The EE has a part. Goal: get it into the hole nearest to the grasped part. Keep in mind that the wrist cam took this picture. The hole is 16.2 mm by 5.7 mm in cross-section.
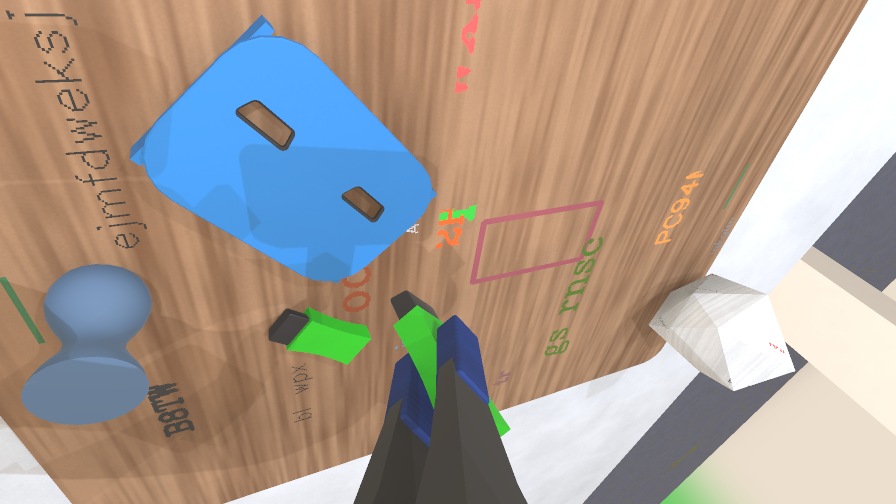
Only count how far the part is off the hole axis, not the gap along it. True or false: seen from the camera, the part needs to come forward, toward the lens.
False
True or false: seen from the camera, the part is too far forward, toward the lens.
True
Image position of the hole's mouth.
(364, 204)
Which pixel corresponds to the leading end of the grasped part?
(413, 304)
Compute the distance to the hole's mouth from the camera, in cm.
16.9 cm
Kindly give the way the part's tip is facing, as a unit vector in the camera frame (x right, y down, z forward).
[-0.40, -0.61, 0.68]
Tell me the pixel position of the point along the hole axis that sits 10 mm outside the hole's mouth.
(373, 220)
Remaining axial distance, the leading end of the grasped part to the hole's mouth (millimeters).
50.1 mm
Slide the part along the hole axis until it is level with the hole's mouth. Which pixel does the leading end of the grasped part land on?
(361, 202)
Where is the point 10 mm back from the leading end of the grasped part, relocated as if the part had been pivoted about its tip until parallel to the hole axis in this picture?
(426, 331)
